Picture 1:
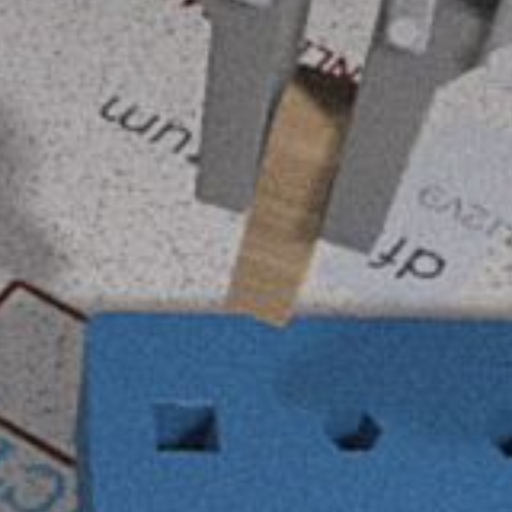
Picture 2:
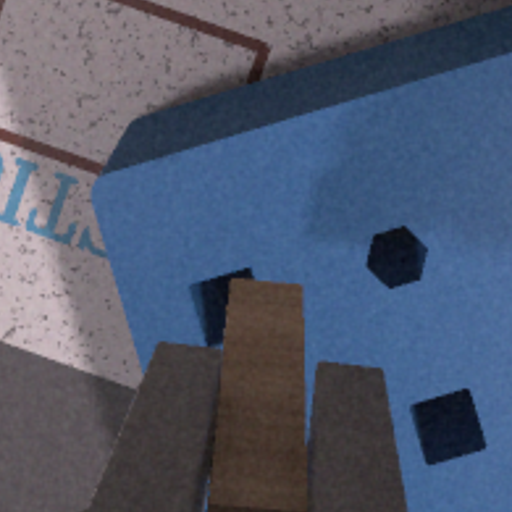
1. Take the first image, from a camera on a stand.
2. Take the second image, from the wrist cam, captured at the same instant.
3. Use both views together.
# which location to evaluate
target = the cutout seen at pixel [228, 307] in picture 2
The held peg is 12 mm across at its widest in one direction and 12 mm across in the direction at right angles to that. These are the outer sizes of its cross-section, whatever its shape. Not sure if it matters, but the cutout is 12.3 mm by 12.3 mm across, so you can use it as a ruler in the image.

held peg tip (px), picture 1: (264, 293)
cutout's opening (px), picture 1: (186, 426)
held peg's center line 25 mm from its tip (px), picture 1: (291, 203)
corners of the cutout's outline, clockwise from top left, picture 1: (154, 402), (214, 403), (218, 451), (157, 449)
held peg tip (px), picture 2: (263, 315)
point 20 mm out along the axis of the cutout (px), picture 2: (216, 363)
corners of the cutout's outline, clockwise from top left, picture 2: (188, 285), (249, 267), (268, 329), (206, 347)
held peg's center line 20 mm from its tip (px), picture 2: (259, 393)
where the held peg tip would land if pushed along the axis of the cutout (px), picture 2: (273, 242)
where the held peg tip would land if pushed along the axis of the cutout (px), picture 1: (240, 392)
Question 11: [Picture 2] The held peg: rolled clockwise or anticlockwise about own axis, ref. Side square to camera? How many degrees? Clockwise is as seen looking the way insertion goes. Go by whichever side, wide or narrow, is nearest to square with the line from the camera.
4 deg clockwise
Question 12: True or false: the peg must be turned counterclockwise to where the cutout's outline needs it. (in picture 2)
True
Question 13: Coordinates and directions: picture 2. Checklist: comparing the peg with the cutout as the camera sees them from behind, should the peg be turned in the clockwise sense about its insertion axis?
No
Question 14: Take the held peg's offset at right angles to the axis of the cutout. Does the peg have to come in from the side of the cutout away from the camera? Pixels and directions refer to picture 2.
No
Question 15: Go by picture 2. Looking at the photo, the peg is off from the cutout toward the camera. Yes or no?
Yes
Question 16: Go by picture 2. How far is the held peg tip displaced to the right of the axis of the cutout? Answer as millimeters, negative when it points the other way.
+6
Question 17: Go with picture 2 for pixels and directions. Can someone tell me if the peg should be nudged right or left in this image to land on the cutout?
It should be nudged left.
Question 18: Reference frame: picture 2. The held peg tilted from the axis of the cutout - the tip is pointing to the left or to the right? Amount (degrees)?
3 deg left
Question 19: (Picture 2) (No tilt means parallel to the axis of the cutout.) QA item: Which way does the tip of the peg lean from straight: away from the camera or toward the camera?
The tip leans 4° toward the camera.
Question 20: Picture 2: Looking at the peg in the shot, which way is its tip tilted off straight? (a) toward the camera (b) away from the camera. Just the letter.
a
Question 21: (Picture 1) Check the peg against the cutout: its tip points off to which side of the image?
Left
